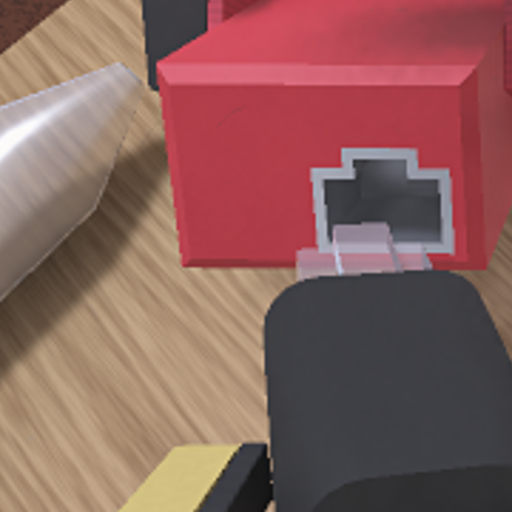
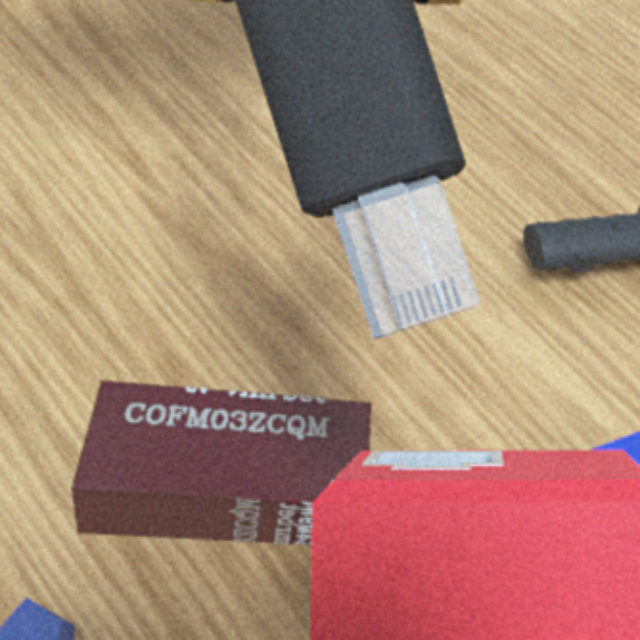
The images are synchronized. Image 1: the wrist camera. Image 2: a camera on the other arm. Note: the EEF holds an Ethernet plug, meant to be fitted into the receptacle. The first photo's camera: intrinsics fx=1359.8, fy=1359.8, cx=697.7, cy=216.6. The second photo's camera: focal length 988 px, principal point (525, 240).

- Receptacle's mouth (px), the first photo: (383, 211)
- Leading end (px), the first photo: (361, 277)
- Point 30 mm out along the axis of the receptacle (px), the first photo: (307, 328)
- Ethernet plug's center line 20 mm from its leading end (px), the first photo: (383, 362)
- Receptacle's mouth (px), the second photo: (435, 458)
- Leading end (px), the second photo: (428, 321)
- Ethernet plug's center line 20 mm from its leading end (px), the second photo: (373, 149)
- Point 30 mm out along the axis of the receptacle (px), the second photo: (437, 180)
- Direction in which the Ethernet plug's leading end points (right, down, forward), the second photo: [0.31, 0.95, -0.04]
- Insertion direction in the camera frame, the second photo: [0.00, 1.00, -0.07]
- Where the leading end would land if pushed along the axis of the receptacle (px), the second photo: (427, 455)
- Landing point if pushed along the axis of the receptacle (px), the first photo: (392, 225)
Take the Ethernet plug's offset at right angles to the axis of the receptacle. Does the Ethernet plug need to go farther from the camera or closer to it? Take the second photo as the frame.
Closer to the camera, by 2 mm.
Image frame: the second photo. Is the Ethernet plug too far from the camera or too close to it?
Too far from the camera, by 2 mm.
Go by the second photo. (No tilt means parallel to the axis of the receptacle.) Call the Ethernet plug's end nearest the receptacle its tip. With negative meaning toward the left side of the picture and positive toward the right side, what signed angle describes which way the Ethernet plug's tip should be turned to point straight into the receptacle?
-18°
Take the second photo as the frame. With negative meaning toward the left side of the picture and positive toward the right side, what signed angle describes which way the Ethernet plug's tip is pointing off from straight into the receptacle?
+18°
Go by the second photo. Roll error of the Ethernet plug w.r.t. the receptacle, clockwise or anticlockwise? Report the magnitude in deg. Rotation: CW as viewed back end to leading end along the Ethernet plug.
3° clockwise
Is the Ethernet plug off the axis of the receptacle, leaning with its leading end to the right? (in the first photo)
No
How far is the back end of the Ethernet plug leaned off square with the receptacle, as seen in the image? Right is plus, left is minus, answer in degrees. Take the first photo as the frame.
18°
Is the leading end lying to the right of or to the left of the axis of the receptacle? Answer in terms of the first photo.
Right
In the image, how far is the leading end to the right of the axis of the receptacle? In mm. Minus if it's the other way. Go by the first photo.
+1
